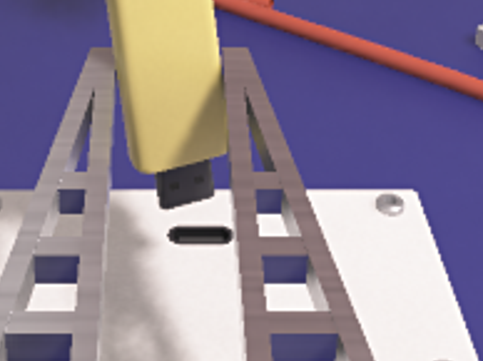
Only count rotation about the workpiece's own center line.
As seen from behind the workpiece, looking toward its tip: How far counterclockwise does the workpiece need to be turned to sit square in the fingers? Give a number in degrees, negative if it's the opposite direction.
-15.4
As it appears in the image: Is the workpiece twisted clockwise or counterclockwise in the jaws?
counterclockwise
